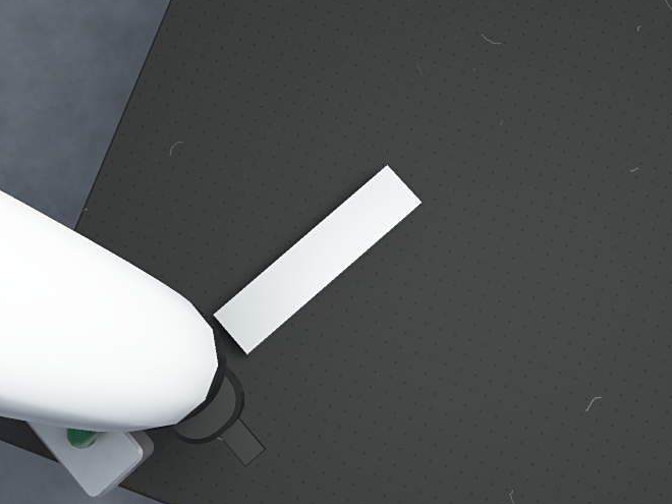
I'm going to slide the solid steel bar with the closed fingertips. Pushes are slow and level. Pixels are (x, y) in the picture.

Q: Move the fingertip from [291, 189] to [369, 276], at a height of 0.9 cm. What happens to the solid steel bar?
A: It slides, and turns clockwise by about 40° (seen from above).
